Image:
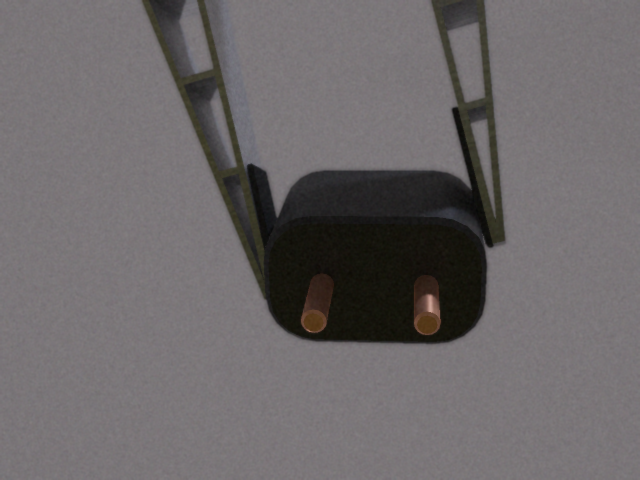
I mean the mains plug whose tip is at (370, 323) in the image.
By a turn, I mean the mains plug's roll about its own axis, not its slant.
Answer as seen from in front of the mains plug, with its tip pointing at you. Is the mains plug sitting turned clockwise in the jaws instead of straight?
yes
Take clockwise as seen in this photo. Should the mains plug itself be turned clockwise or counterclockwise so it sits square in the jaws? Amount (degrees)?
counterclockwise, 16°
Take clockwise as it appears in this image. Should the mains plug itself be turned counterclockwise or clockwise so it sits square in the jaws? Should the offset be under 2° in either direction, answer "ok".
counterclockwise
